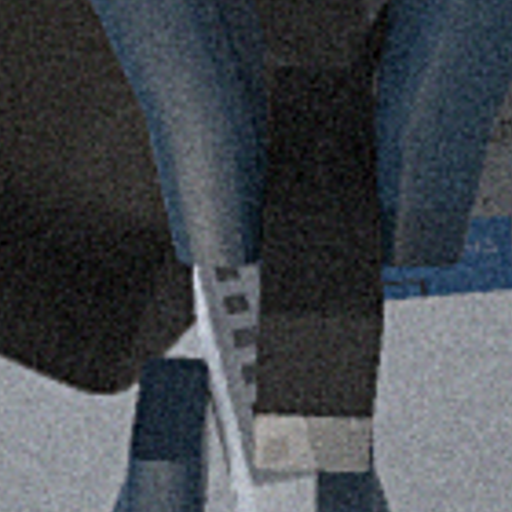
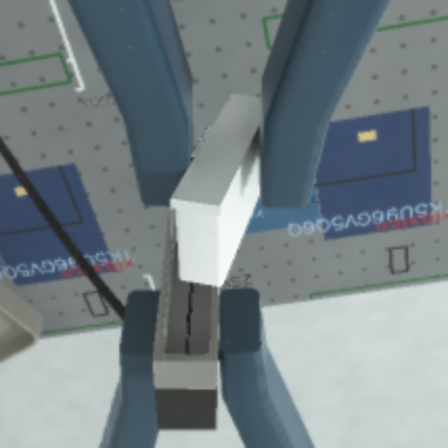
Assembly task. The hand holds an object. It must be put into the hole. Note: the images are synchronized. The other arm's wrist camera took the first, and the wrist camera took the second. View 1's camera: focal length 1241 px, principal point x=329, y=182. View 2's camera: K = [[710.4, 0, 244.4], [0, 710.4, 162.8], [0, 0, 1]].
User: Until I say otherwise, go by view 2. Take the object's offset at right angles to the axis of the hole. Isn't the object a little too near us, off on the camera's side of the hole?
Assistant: No

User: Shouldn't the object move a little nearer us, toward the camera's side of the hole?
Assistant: Yes

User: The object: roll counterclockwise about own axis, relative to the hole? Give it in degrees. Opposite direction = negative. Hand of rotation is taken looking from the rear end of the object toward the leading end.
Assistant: -15.0

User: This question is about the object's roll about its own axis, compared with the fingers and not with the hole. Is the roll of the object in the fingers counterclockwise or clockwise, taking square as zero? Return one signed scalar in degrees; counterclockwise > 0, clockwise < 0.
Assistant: -15.1

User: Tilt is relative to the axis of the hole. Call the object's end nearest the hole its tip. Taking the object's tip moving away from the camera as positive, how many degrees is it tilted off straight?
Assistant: -4.8°

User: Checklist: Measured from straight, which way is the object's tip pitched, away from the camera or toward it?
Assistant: The tip is pitched 4.8° toward the camera.
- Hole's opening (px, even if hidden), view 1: x=312, y=327
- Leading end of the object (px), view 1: x=250, y=354
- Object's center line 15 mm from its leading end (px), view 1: x=252, y=421
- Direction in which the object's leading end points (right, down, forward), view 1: [0.03, -0.72, -0.70]
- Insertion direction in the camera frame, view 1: [0.05, -0.77, -0.63]
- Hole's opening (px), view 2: x=190, y=277
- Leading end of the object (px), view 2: x=227, y=222
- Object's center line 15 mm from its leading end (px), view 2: x=226, y=162
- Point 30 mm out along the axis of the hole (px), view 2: x=187, y=167
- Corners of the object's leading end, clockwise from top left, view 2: x=232, y=170, x=267, y=175, x=221, y=288, x=178, y=280
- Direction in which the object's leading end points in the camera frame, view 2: [-0.01, 0.84, 0.55]
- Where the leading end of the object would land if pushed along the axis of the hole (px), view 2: x=226, y=259
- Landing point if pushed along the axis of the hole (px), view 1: x=251, y=294
